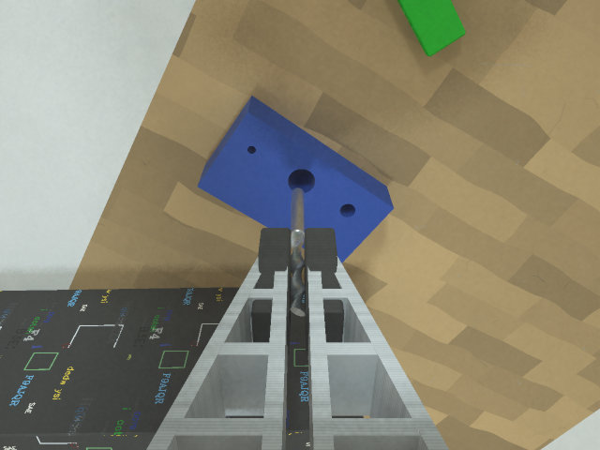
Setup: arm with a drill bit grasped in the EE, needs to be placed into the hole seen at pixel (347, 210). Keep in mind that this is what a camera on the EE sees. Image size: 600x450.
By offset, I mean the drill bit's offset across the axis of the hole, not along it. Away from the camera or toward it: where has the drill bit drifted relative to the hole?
Toward it

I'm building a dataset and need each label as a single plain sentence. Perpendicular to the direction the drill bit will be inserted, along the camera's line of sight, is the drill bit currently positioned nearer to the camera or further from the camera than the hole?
It is positioned nearer to the camera.

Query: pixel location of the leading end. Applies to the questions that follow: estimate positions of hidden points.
(297, 192)

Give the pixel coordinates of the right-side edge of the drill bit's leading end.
(302, 192)

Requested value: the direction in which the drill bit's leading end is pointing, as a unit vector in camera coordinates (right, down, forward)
[0.00, -0.54, 0.84]

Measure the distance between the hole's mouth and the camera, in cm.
18.9 cm

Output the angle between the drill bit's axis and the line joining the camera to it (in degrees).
29

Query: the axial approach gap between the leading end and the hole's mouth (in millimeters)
11.8

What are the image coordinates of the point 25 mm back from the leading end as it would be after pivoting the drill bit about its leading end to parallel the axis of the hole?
(297, 232)

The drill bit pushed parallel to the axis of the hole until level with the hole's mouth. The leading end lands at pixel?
(297, 177)

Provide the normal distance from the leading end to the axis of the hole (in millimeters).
24.0
